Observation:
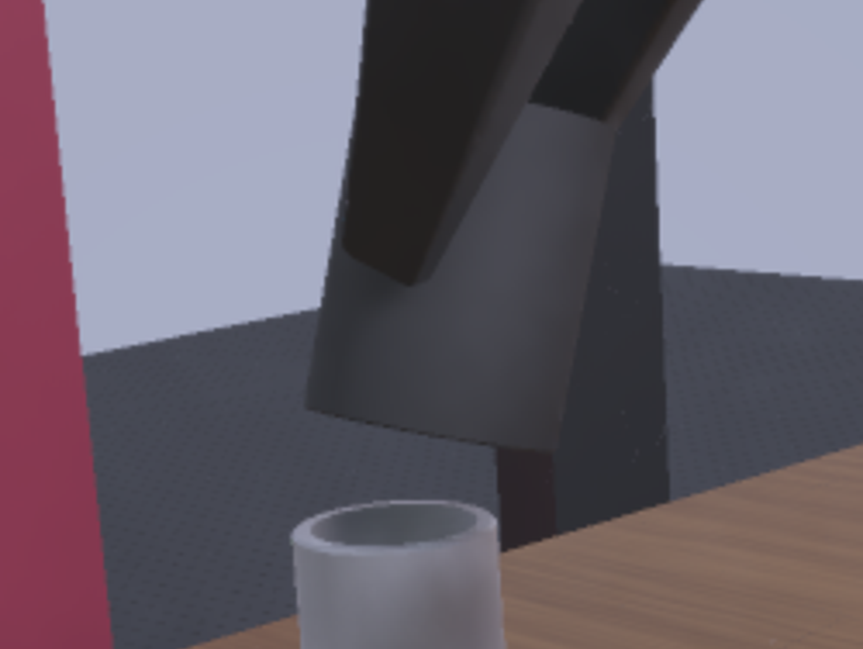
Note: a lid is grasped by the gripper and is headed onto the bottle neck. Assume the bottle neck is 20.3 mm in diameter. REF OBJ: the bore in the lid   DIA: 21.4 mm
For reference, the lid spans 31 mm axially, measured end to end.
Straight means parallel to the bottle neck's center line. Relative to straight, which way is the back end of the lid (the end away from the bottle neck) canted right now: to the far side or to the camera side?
Far side
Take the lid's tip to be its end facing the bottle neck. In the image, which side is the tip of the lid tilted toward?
Left
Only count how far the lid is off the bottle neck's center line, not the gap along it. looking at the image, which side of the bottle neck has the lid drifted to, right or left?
right
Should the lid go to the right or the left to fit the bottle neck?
It should go to the left.
